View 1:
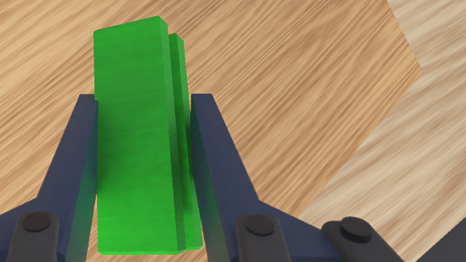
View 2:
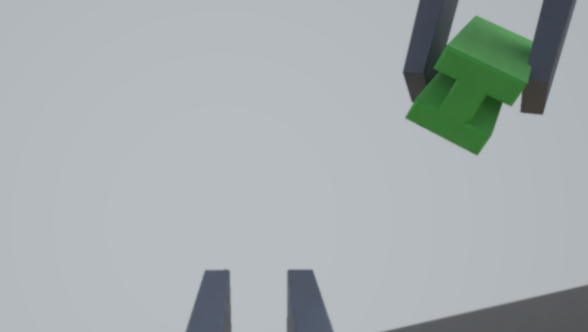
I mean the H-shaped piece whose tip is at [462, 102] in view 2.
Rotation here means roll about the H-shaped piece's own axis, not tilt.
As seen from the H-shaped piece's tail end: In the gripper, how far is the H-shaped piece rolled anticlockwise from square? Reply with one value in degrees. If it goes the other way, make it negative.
23
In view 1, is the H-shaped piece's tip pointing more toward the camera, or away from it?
Away
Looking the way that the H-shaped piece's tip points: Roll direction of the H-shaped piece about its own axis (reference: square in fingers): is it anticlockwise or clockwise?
Anticlockwise
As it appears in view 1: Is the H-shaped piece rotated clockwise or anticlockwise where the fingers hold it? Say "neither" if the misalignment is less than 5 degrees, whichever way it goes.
Anticlockwise
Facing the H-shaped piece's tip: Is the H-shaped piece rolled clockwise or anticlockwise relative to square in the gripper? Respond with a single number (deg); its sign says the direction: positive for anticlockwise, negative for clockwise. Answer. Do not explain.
-23
